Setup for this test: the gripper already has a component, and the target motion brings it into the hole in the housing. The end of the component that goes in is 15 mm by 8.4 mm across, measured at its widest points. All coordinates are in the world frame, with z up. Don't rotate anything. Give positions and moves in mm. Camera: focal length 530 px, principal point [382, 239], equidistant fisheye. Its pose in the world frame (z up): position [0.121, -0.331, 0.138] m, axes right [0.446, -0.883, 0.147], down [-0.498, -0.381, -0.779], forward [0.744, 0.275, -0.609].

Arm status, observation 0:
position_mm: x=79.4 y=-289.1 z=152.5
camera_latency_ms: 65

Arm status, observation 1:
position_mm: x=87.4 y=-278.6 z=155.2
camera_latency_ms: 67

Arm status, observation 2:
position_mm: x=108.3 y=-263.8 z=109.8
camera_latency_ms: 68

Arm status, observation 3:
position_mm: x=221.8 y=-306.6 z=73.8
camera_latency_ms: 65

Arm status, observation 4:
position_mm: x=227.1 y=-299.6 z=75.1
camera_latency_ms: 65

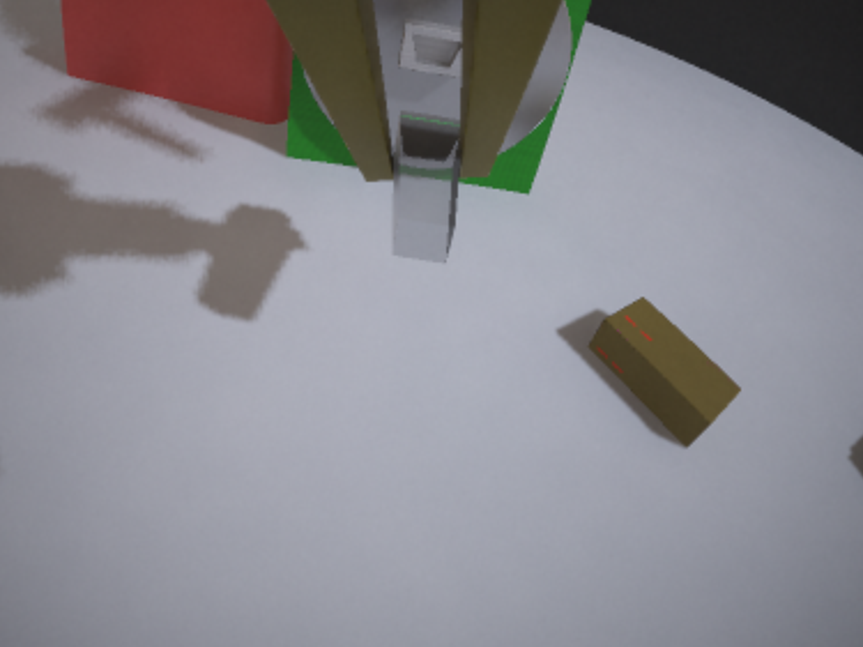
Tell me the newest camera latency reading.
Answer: 65 ms
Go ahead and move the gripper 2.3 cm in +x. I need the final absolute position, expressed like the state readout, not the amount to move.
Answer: x=250.1 y=-299.6 z=75.1
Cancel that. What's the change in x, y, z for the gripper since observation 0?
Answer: x=147.7 y=-10.5 z=-77.4
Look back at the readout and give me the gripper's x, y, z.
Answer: x=227.1 y=-299.6 z=75.1
